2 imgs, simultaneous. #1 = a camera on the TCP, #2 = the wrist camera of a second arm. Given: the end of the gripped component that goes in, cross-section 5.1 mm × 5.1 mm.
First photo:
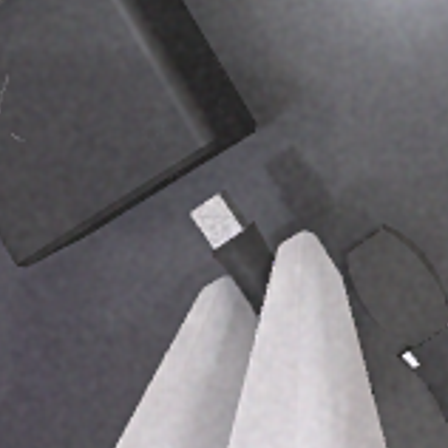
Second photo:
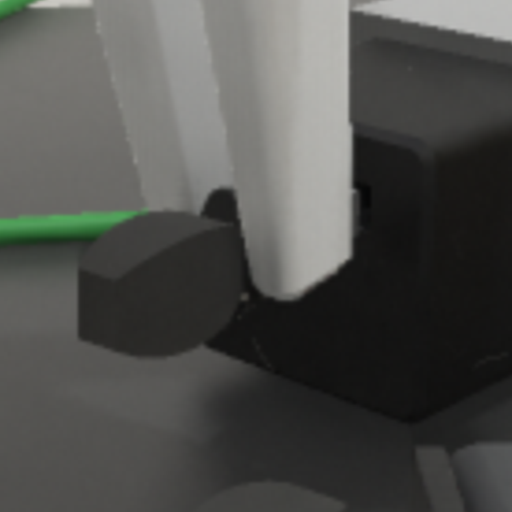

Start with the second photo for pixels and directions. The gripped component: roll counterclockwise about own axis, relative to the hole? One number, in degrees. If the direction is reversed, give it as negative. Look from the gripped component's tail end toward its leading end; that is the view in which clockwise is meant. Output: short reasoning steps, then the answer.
Across its leading end, its midline runs from (340, 229) to (341, 185)
Matched to the hole, that would run from (340, 229) to (341, 185)
So it's rolled about 0°
Final answer: 0

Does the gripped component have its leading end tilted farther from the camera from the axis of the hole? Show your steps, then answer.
If it were straight, the gripped component would be seen about 43° from end-on
It's seen about 39° from end-on
Its tail end leans 43 - 39 = 4° closer to the camera, so its leading end points farther from the camera
Final answer: Yes

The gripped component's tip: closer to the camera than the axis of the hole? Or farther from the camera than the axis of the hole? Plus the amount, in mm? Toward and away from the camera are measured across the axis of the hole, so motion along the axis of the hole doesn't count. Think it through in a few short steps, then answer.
The second photo: leading end at (340, 207), hole at (351, 203)
The first photo: leading end at (207, 201), hole at (172, 177)
Let g be the gap along the axis, d the offset away from the second photo's camera, and s the offset downward in the second photo
s ≈ 0.0 mm
In the second photo it looks 1.2 mm out along the axis: 0.67 g + 0.74 d = 1.2
In the first photo it looks 5.6 mm out along the axis: 1.0 g + 0.02 d + 0.02 s = 5.6
Solving: g = 5.7 mm, d = -3.5 mm
Final answer: 3.5 mm closer
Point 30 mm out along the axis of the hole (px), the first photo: (278, 351)
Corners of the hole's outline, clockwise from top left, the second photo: (333, 176), (370, 186), (368, 231), (332, 220)
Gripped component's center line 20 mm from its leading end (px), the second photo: (225, 256)
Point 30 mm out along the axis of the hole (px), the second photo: (164, 271)
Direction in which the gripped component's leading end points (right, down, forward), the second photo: [0.68, -0.23, 0.70]
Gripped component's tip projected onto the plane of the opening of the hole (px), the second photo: (373, 195)
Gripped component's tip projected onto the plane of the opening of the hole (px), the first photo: (187, 167)
